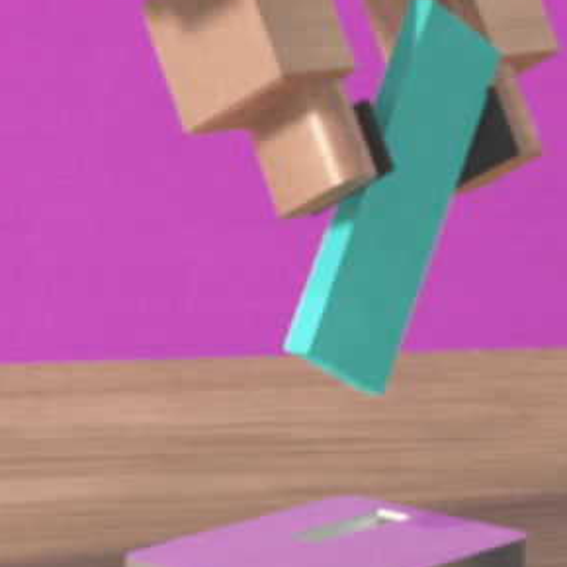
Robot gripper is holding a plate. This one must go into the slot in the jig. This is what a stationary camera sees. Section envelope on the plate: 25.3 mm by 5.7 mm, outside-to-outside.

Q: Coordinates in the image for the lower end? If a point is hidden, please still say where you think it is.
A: x=334, y=372
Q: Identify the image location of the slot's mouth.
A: x=348, y=526
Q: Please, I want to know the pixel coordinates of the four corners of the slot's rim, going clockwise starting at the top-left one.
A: x=291, y=536, x=379, y=511, x=403, y=516, x=316, y=541
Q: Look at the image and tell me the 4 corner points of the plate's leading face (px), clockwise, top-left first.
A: x=284, y=349, x=306, y=353, x=382, y=396, x=360, y=391
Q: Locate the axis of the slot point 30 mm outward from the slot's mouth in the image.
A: x=351, y=373
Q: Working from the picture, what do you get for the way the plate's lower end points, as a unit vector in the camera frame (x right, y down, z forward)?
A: [-0.31, 0.90, -0.30]
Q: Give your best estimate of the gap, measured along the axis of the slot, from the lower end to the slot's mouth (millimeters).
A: 30 mm
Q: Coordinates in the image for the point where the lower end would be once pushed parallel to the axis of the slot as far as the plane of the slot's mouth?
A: x=331, y=522
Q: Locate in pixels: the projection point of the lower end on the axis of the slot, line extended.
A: x=351, y=376
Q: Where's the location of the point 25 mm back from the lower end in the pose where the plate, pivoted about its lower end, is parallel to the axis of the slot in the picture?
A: x=336, y=245
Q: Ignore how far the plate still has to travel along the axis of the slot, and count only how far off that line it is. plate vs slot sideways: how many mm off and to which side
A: 3 mm, left
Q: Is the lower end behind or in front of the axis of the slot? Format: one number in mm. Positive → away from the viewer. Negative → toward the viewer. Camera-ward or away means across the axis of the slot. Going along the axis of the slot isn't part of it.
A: 3
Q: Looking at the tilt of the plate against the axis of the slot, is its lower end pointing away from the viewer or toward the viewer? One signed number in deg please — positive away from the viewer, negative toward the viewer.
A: -21
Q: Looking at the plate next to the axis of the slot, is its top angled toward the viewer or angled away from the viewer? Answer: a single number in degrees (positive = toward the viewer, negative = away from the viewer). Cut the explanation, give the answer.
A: -21
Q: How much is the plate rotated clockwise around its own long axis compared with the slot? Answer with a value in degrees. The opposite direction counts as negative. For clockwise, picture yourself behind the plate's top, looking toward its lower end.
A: 1
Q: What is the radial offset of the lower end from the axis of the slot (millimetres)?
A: 4 mm
